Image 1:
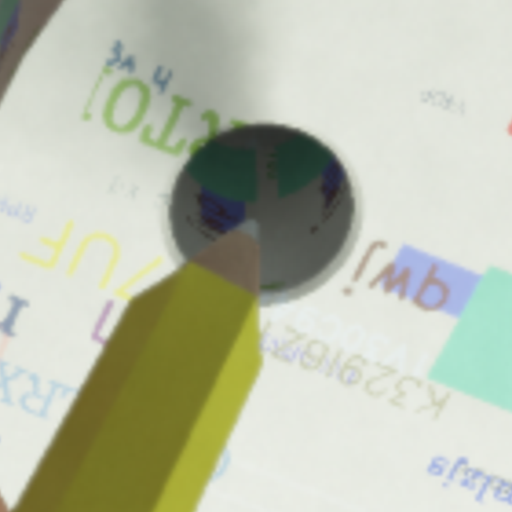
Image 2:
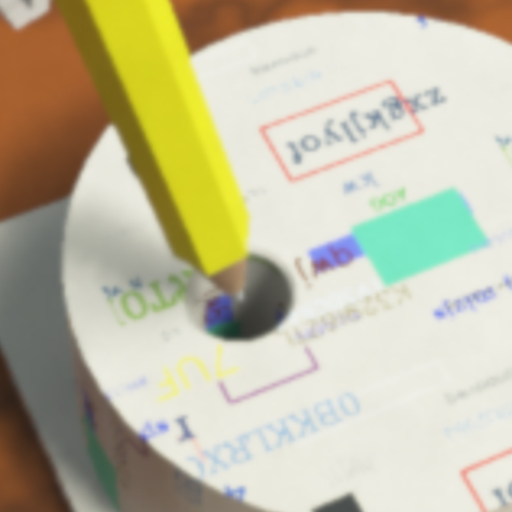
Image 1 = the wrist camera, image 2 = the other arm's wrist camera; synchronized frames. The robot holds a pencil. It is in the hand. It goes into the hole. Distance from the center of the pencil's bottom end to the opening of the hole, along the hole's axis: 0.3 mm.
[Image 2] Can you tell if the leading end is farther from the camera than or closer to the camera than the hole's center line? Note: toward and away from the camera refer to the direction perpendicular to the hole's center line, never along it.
Closer
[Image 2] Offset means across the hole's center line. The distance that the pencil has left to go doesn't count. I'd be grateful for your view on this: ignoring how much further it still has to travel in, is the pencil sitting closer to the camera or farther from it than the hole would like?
closer
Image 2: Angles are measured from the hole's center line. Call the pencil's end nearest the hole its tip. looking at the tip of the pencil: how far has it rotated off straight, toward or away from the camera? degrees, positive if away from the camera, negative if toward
+9°
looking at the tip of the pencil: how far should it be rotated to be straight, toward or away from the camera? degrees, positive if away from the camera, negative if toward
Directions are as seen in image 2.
-9°
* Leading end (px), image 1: (250, 225)
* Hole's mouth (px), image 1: (261, 214)
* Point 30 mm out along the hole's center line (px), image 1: (270, 398)
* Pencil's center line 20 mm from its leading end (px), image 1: (194, 336)
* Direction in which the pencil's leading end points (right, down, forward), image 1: [0.30, -0.58, 0.76]
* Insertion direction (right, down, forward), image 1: [0.08, -0.61, 0.79]
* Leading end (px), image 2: (238, 298)
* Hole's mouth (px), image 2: (237, 292)
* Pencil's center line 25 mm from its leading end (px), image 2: (203, 215)
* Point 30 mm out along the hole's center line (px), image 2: (235, 157)
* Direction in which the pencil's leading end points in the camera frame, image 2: [0.16, 0.55, 0.82]
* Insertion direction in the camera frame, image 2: [0.00, 0.68, 0.73]
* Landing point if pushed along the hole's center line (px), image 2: (238, 299)
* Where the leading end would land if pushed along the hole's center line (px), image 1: (250, 224)
